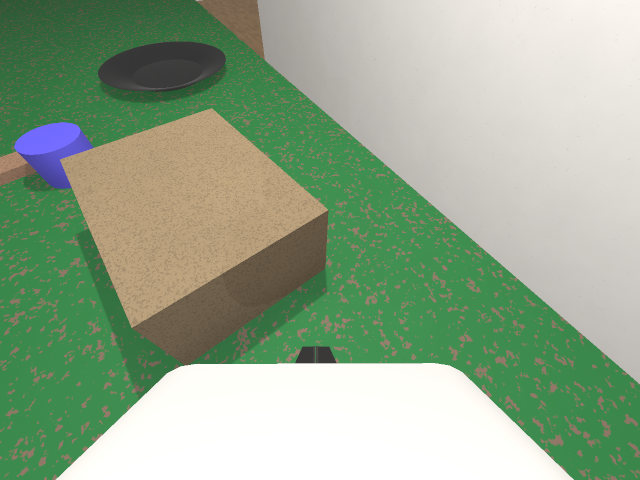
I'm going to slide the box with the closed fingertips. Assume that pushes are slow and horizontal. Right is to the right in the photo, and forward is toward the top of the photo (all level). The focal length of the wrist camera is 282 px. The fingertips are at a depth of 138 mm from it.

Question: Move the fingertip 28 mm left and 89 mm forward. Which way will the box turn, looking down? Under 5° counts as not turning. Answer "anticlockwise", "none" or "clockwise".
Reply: anticlockwise
